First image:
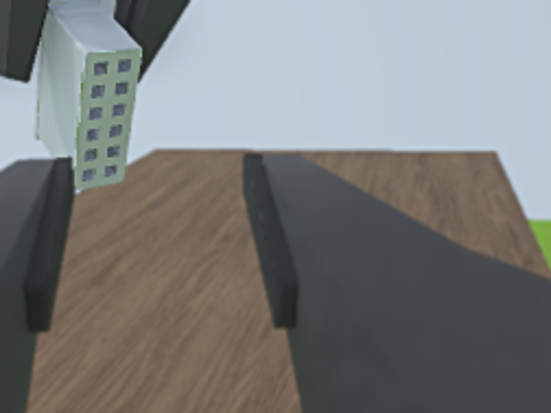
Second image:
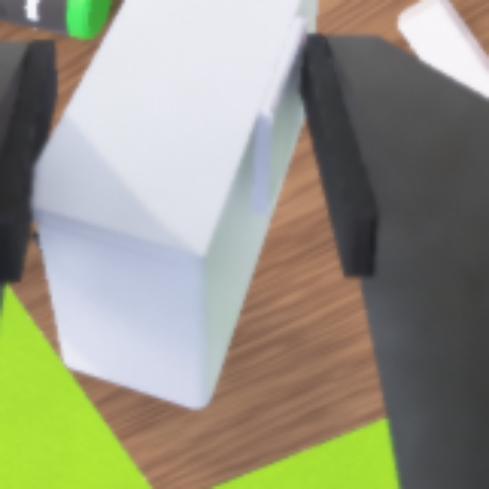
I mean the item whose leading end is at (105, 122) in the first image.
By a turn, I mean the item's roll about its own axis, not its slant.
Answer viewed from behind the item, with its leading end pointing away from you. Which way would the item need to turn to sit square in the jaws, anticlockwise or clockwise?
Anticlockwise
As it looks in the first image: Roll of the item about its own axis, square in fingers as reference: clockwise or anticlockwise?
Anticlockwise
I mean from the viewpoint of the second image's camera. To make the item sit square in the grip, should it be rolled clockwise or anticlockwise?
Anticlockwise
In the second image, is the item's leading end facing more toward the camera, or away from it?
Away
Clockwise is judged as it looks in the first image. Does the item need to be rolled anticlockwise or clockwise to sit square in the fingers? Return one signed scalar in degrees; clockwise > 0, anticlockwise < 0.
20
